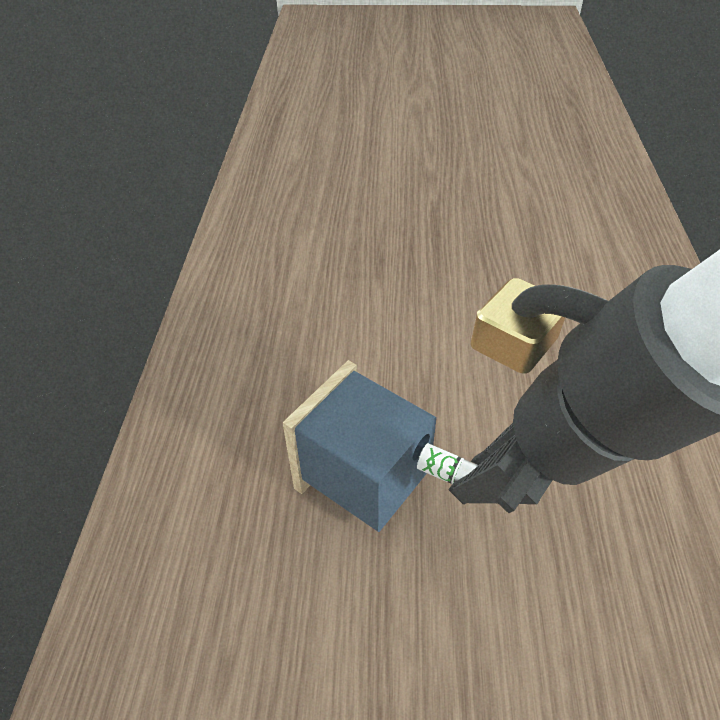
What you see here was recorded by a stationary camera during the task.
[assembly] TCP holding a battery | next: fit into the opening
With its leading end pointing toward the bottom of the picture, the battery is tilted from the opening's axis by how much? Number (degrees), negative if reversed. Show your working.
Leading end at [422, 455]
30 mm back along its center line: [464, 474]
If it were straight, that would be at [461, 479]
The difference has a component of 6.1 px toward the top of the picture
At about 1.55 px/mm, that's 6.1 / 1.55 = 3.9 mm
Its tail end leans asin(3.9 / 30) = 7° that way, so its leading end points toward the bottom of the picture
Final answer: 7
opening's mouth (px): [421, 447]
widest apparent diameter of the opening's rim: 30 px
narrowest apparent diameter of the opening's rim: 9 px
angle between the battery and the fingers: 66°
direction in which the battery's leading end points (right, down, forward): [-0.88, -0.35, 0.32]
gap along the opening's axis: 4.1 mm
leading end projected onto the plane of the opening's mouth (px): [417, 452]
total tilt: 9°
